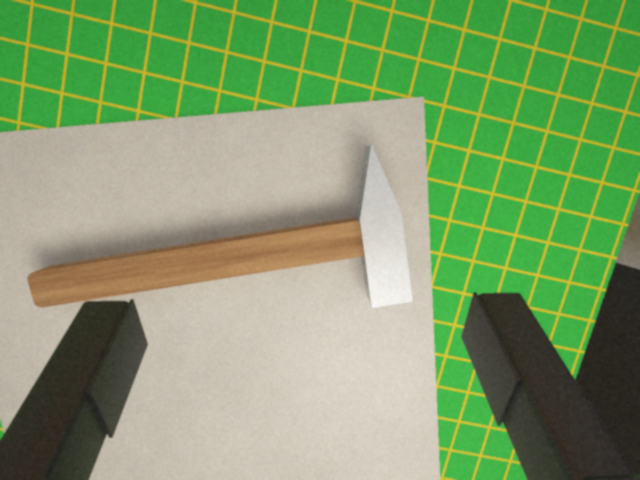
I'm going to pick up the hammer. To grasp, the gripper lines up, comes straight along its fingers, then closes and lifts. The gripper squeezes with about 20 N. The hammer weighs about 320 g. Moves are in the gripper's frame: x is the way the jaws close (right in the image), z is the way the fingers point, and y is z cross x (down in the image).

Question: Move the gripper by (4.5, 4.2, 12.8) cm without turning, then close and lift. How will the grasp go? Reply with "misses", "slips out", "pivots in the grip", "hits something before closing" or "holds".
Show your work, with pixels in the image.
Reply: Open fingertips: (314, 205) and (457, 203)
Their height above the table: 1.8 cm
Way in: clear.
The fingers overlap it by 0.9 cm from their tips.
Width at the pads: 2.3 cm
Once gripped, the pads press on it head-on.
Weight: about 320 g
Center of mass: (358, 241)
The pads can hold that.
Answer: holds
